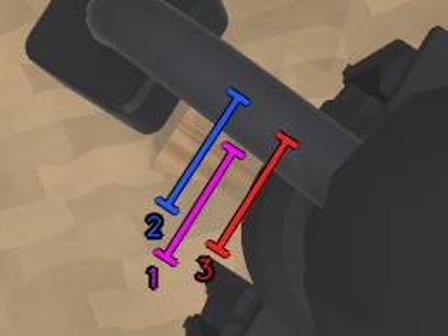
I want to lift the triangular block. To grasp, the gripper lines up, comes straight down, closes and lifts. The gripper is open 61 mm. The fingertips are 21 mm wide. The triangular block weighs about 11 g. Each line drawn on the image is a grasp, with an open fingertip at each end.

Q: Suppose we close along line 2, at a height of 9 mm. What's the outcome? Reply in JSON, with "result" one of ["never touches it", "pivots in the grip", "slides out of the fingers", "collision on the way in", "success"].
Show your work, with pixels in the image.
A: Open fingertips: [166, 205] and [238, 96]
Way in: clear.
The fingers overlap it by 8 mm from their tips.
Width at the pads: 35 mm
Once gripped, the pads press on it about 20° from head-on.
Weight: about 11 g
Center of mass: [204, 153], 2 mm horizontally from the middle of where it's gripped
The pads can hold that.
Answer: {"result": "success"}
